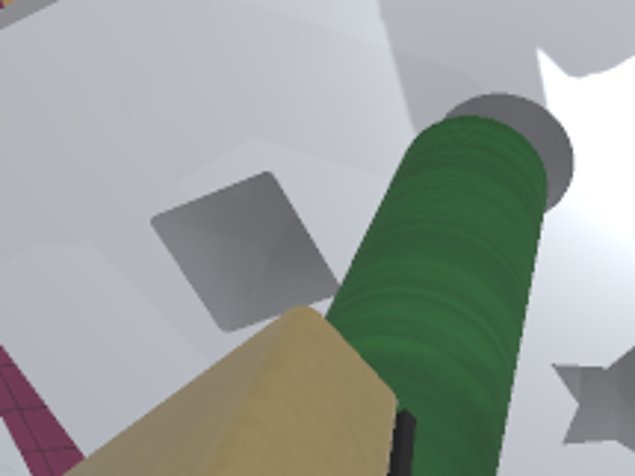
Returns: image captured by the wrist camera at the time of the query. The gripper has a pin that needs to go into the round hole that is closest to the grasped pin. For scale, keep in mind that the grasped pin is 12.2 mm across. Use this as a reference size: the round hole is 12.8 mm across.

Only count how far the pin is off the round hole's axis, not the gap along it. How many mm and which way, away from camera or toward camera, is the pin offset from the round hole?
1.3 mm toward the camera.

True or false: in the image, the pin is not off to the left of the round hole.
False

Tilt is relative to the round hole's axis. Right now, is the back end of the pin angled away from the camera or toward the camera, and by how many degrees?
Toward the camera, 3 degrees

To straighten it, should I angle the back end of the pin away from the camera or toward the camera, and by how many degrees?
Away from the camera, 3 degrees

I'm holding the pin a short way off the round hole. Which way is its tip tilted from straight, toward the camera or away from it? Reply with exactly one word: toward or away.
away
